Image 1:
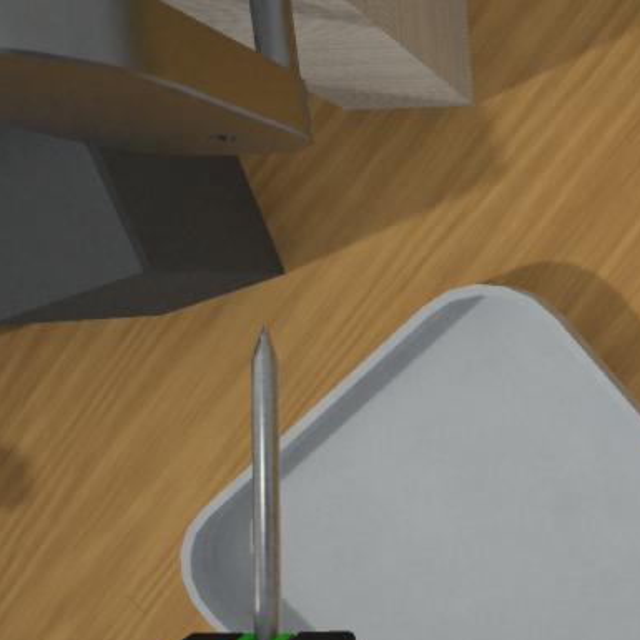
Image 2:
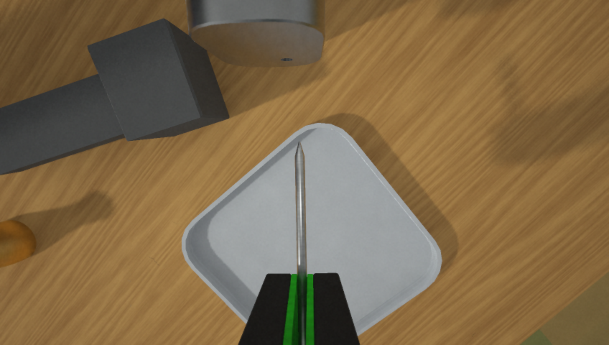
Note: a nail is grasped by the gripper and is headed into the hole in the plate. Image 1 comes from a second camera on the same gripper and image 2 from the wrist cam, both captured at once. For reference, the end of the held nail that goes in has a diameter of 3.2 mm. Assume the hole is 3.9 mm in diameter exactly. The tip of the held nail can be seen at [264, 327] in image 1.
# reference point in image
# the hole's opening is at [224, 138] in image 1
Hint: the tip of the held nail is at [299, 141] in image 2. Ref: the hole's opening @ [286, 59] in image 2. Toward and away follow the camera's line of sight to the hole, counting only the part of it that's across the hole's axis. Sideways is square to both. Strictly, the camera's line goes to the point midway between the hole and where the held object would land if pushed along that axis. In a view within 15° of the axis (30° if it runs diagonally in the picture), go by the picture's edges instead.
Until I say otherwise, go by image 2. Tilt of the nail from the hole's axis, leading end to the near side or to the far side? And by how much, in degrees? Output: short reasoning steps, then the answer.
If it were straight, the nail would be seen about 94° from end-on
It's seen about 83° from end-on
Its tail end leans 94 - 83 = 11° to the near side, so its leading end points to the far side
Answer: 11 deg to the far side

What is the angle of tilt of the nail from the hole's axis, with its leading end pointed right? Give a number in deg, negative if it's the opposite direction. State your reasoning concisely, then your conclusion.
Leading end at [299, 141]
50 mm back along its center line: [302, 299]
If it were straight, that would be at [303, 283]
The difference has a component of 1.6 px left
At about 2.99 px/mm, that's 1.6 / 2.99 = 0.5 mm
Its tail end leans asin(0.5 / 50) = 1° that way, so its leading end points right
Answer: 1

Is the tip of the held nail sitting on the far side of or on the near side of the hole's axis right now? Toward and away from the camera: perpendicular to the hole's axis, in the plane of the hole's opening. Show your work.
Image 2: leading end at [299, 141], hole at [286, 59]
Image 1: leading end at [264, 327], hole at [224, 138]
Let g be the gap along the axis, d the offset away from image 2's camera, and s the offset to the right in image 2
s ≈ 3.2 mm
In image 2 it looks 24.1 mm out along the axis: 0.98 g + 0.21 d = 24.1
In image 1 it looks 1.4 mm across the axis (right is positive): 0.53 d + 0.85 s = 1.4
Solving: g = 25.1 mm, d = -2.5 mm
Answer: near side
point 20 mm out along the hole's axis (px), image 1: [246, 289]
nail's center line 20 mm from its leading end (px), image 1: [266, 472]
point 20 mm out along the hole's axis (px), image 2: [289, 125]
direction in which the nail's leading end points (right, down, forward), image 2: [-0.02, -1.00, 0.01]
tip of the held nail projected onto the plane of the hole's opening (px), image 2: [297, 57]
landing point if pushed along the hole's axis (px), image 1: [236, 133]
